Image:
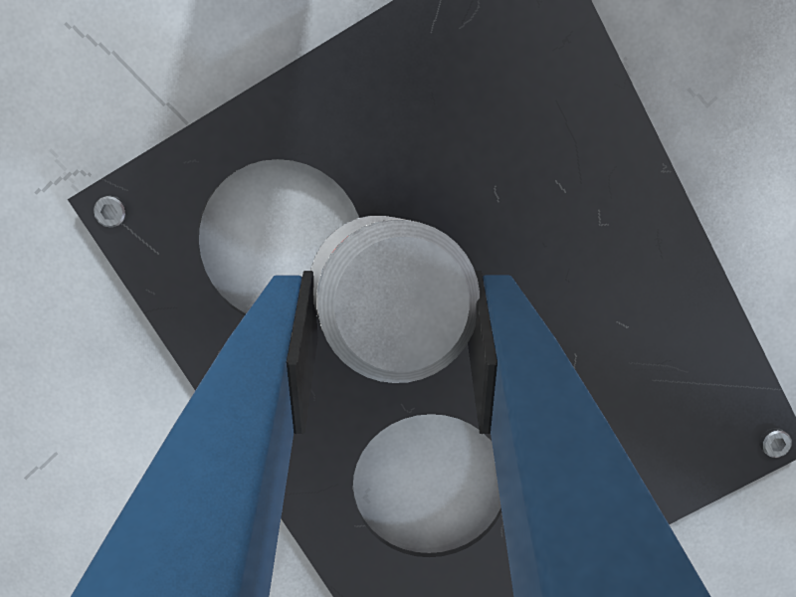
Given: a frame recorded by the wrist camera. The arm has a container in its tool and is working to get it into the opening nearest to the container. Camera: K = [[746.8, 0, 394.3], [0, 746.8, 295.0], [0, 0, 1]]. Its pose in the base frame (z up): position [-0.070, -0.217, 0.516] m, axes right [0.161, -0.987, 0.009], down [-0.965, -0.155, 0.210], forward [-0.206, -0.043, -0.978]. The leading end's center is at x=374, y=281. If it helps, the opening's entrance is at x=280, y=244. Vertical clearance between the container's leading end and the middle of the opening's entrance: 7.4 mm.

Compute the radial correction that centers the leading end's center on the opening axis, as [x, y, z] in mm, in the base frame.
[2.5, 17.1, 0.0]
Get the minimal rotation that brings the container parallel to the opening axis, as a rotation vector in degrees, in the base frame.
[-8, -6, 0]
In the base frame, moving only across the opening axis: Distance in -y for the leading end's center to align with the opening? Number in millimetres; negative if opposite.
-17.1
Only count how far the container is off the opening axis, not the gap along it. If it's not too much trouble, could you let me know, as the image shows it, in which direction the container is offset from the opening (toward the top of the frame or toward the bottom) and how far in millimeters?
Toward the bottom of the frame, 5.2 mm
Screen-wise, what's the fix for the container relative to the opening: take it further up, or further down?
Take it further up on the screen.
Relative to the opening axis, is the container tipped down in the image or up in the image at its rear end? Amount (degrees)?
up, 4.3 degrees
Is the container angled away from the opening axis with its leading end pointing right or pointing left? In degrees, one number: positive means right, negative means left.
-8.9
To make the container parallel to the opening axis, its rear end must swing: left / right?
left
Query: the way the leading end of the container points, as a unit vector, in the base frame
[-0.10, 0.14, -0.99]
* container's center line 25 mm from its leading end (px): x=400, y=303
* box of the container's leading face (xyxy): [321, 227, 427, 334]
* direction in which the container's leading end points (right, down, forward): [-0.16, -0.13, 0.98]
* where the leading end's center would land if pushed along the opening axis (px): x=375, y=273
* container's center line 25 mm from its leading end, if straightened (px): x=371, y=317
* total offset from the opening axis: 17.3 mm
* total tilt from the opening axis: 9.9 degrees
